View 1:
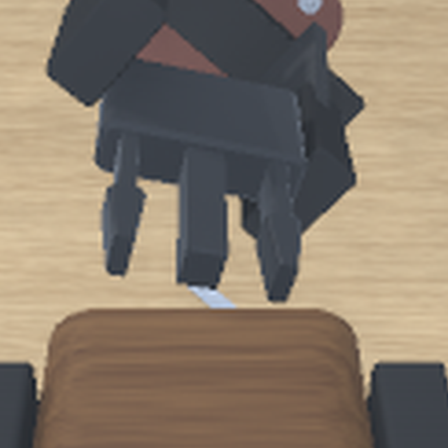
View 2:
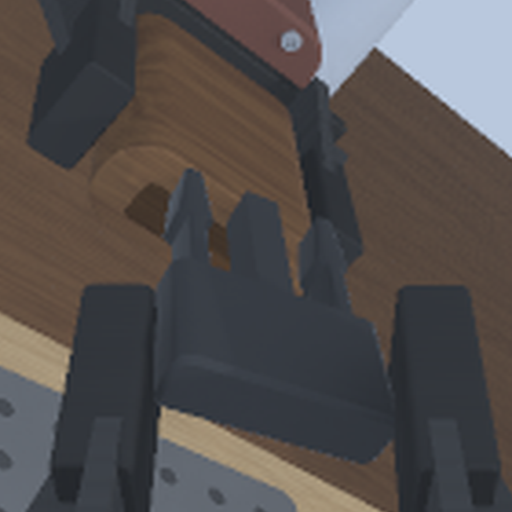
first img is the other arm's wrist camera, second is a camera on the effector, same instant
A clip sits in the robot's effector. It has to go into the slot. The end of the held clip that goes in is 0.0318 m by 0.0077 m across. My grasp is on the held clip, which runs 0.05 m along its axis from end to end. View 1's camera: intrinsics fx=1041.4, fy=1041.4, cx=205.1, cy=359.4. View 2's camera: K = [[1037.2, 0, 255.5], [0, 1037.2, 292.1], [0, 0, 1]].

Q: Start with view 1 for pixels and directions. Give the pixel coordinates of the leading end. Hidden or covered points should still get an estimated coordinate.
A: (202, 270)
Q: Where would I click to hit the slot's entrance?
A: (197, 358)
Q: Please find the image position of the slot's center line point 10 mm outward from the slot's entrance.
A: (197, 315)
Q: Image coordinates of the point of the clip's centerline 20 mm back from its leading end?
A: (201, 191)
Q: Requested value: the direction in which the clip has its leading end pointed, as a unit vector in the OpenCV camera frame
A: [0.01, 0.71, -0.70]
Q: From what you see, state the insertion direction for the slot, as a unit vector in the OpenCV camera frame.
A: [0.00, 0.70, -0.71]
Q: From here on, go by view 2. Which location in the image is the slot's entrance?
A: (207, 242)
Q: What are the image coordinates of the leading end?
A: (251, 211)
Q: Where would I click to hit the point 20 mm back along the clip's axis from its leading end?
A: (261, 282)
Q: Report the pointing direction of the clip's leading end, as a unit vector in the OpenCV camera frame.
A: [-0.09, -0.63, 0.77]
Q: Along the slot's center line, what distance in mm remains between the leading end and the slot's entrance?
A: 5.7 mm
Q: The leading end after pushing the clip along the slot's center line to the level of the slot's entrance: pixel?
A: (249, 193)
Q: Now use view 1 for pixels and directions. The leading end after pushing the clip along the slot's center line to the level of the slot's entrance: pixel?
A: (202, 295)
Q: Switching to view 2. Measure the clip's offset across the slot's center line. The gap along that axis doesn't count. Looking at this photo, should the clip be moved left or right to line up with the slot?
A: It should be moved left.
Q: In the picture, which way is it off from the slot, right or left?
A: right
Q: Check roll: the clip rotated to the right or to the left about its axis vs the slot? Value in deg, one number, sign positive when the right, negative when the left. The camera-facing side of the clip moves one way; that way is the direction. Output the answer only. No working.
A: -13
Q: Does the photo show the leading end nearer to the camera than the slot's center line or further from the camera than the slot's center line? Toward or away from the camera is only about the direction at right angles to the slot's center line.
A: nearer
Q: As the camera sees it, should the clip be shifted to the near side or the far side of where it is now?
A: the far side
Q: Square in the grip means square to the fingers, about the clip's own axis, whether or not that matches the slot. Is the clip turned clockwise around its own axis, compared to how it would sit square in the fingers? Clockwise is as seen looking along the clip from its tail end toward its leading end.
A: yes
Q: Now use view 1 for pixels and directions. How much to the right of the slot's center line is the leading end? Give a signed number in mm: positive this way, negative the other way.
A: 0.8
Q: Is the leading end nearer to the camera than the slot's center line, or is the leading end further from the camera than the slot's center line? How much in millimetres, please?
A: 13.1 mm nearer
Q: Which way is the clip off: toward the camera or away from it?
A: Toward the camera, 13.1 mm.
